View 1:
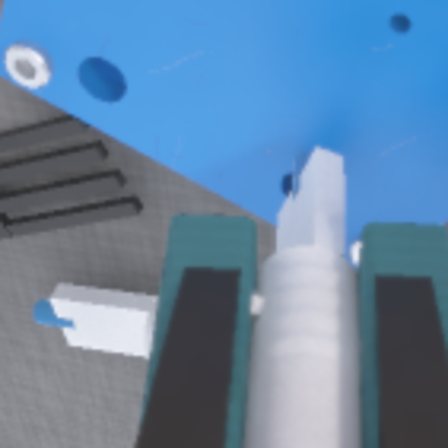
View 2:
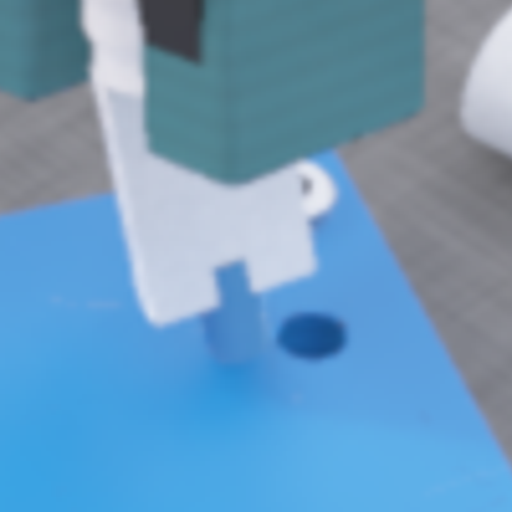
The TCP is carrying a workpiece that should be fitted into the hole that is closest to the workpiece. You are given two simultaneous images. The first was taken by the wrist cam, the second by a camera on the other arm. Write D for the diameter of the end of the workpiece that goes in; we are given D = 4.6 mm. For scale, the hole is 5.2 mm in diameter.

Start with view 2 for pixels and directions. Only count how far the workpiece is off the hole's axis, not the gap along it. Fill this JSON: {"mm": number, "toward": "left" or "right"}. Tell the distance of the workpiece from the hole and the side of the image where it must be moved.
{"mm": 5.2, "toward": "right"}

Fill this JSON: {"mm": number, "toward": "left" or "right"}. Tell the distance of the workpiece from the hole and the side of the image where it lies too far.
{"mm": 5.2, "toward": "left"}

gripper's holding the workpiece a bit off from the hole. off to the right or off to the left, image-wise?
to the left

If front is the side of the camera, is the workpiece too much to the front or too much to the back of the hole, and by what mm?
Too much to the front, 2.6 mm.

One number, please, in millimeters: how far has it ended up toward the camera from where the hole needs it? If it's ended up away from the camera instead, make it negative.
+2.6 mm

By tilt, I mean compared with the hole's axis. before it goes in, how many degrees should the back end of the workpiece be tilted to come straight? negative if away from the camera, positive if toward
+8°

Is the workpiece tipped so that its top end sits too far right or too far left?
left

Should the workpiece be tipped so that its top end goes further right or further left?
right

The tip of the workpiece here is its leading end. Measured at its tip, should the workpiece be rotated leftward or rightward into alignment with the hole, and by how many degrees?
Leftward, 13°
